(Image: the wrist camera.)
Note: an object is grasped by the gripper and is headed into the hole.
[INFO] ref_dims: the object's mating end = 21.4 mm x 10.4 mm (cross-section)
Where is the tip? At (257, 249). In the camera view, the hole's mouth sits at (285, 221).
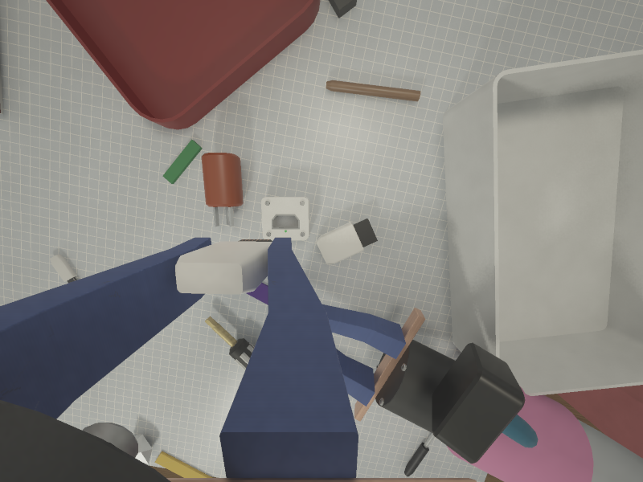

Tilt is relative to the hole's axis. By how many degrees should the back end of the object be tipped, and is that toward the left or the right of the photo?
3°, toward the right.
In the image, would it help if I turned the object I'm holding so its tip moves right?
No
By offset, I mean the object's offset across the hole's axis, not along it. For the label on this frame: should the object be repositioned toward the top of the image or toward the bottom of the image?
Top
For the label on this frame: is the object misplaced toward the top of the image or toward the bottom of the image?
Bottom
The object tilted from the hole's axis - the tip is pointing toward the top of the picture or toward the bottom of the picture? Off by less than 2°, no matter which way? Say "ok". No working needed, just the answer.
ok
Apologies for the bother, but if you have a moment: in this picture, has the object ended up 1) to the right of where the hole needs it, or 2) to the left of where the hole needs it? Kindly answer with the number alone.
2
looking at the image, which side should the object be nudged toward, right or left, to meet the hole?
right
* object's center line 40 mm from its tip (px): (222, 270)
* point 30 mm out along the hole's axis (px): (279, 225)
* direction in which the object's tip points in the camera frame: [0.06, -0.16, 0.98]
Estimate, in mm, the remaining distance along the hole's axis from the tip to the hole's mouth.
Unclear from nearly end-on: probably 79 to 102 mm. A look from the side would settle it.
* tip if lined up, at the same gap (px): (260, 238)
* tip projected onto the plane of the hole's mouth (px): (283, 228)
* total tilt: 3°
